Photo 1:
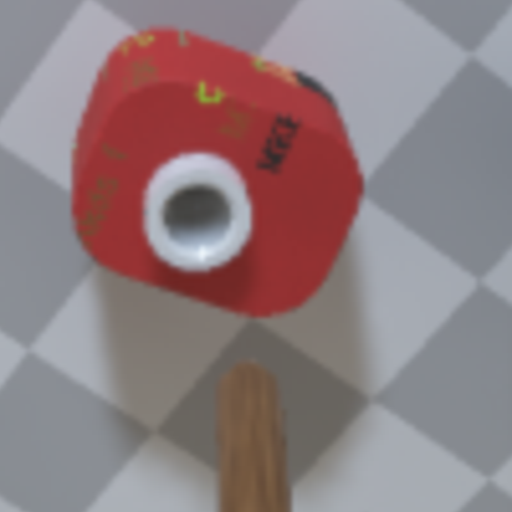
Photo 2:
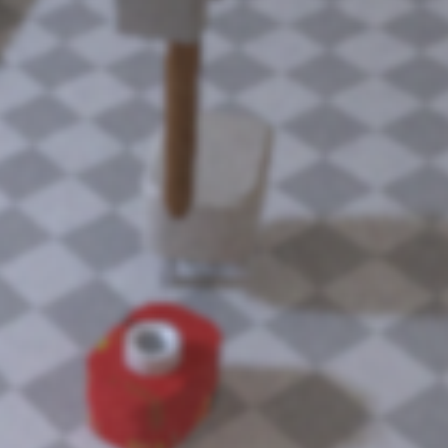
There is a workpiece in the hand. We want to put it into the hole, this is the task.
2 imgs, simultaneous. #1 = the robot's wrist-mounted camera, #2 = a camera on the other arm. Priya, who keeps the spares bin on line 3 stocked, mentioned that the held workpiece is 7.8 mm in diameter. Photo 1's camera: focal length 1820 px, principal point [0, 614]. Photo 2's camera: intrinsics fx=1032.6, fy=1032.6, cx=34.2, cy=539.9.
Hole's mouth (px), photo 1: [198, 220]
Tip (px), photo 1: [246, 377]
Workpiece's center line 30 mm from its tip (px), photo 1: [254, 501]
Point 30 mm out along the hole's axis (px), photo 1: [211, 310]
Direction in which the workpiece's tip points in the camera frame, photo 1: [0.08, -0.55, 0.83]
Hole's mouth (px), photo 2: [152, 340]
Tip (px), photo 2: [178, 214]
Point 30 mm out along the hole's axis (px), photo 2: [154, 252]
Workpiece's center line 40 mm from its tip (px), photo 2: [183, 62]
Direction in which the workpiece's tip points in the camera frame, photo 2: [0.09, 0.54, 0.83]
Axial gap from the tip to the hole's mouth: 39.3 mm
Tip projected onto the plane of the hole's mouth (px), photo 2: [172, 333]
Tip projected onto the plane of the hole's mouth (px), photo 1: [225, 251]
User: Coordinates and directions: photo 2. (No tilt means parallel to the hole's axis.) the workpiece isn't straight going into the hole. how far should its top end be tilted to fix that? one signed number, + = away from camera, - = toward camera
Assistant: +3°
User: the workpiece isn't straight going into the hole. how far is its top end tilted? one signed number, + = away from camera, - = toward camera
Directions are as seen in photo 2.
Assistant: -3°
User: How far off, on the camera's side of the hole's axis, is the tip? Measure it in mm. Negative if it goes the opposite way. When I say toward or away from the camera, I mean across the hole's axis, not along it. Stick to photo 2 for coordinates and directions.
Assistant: -2.7
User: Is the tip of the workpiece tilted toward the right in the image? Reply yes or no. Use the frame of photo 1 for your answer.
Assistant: yes
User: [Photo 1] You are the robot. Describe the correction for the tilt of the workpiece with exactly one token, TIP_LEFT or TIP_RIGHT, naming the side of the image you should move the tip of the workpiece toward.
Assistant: TIP_LEFT
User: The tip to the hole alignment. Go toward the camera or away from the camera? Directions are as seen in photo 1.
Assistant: Toward
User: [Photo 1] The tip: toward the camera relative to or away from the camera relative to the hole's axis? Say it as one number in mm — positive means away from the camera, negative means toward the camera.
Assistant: +5.3
